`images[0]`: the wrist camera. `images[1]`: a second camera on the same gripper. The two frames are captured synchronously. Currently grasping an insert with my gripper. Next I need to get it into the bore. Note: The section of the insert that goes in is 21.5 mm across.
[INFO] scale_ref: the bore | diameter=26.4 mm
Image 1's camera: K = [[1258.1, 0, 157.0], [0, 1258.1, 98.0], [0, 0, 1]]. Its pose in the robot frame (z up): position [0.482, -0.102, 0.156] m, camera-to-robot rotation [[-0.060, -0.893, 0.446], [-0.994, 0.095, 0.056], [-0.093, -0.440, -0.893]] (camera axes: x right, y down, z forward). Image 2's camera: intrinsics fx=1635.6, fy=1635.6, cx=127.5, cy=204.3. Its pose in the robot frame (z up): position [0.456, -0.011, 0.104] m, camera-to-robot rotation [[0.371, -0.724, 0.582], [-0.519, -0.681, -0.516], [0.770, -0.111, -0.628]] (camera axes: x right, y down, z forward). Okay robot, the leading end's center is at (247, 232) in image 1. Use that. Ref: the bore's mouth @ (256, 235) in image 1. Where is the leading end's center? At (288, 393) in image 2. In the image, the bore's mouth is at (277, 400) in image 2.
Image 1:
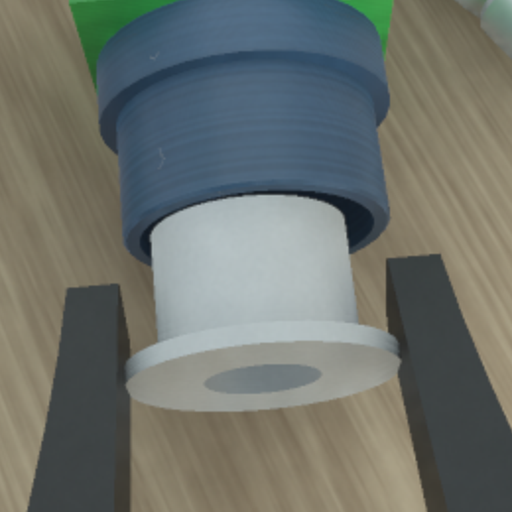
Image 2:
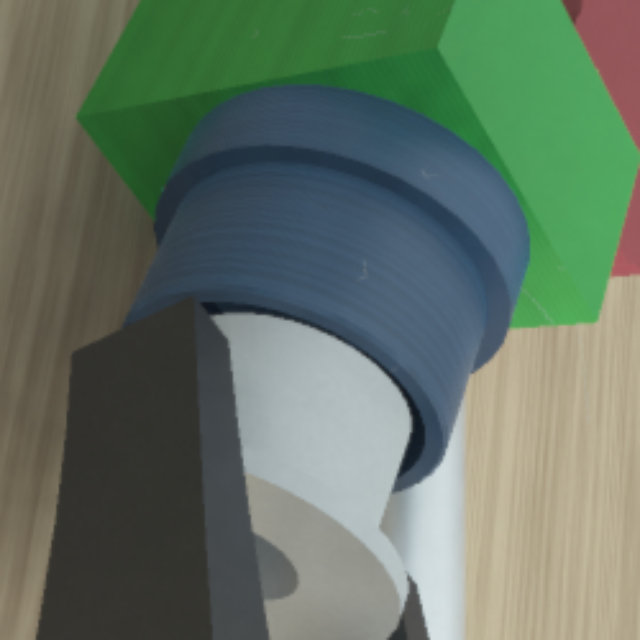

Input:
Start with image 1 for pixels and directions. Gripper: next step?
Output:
Move the insert 2 mm away from the viewer. Then push it straight in.
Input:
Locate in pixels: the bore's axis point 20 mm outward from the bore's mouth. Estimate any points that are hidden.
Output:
(275, 414)
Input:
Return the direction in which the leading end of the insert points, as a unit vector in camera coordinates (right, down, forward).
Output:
[-0.07, -0.89, 0.44]
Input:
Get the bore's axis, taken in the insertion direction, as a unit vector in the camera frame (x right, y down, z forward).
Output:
[-0.07, -0.89, 0.45]
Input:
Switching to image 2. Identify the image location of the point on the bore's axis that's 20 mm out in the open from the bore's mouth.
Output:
(198, 598)
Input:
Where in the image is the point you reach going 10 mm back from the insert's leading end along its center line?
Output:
(251, 490)
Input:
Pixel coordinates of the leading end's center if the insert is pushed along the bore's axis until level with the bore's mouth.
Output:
(289, 392)
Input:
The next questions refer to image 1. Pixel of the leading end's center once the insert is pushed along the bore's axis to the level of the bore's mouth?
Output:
(247, 230)
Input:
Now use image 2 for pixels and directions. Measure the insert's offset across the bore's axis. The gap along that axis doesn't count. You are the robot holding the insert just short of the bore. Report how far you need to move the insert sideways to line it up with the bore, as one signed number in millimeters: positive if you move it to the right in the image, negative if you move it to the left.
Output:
-1 mm
